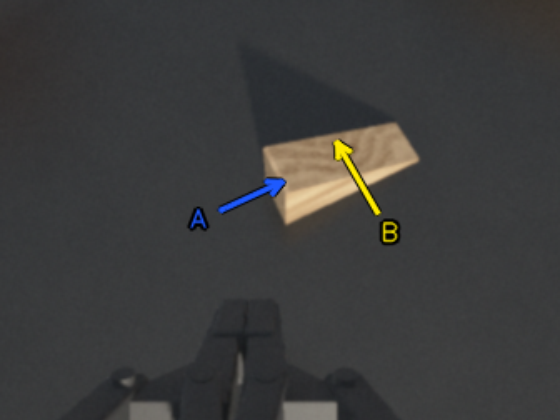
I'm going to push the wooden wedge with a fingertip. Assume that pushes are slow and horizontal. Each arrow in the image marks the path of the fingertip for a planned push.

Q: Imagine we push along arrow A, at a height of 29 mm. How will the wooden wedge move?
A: It slides along with almost no turn.
